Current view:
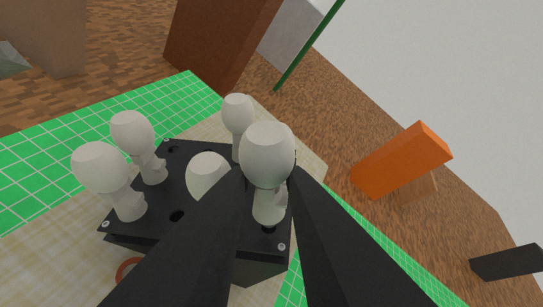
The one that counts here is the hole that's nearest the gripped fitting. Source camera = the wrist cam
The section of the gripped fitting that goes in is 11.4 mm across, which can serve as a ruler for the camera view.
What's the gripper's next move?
Move the gripped fitting 5.4 mm to the far side. Then slide it straight in.
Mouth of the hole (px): (268, 226)
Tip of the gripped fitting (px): (269, 221)
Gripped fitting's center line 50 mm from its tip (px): (267, 179)
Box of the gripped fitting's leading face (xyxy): [262, 215, 276, 227]
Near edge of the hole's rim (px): (268, 233)
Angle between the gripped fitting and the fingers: 62 degrees
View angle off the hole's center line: 29 degrees
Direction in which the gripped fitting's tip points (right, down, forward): [0.01, 0.73, 0.69]
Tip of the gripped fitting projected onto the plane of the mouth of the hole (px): (269, 232)
